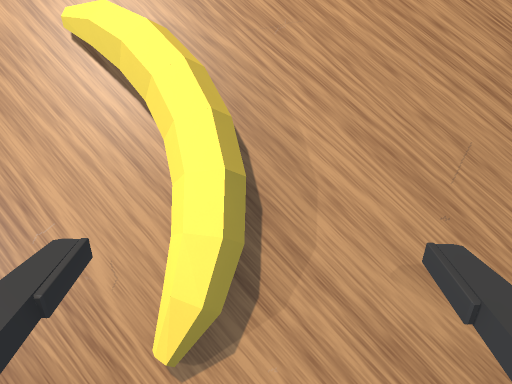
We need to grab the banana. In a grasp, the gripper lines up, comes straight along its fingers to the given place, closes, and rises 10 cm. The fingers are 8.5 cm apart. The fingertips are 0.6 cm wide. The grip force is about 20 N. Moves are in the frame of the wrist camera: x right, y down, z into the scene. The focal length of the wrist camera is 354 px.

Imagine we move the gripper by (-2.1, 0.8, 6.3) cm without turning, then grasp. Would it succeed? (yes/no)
yes
